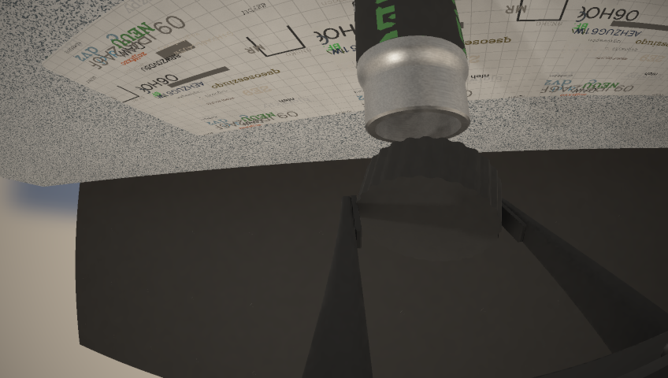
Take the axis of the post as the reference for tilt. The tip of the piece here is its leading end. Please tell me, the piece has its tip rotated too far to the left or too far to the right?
Too far to the right.

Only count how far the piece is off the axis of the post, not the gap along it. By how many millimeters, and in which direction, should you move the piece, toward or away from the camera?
3.5 mm away from the camera

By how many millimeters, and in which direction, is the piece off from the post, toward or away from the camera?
3.5 mm toward the camera

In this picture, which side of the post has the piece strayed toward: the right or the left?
It has strayed toward the right.

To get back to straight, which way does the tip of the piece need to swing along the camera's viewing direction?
Toward the camera

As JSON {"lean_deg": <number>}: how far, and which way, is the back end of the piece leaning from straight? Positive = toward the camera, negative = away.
{"lean_deg": 30}

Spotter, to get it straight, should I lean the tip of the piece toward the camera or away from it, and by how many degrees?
Toward the camera, 30°
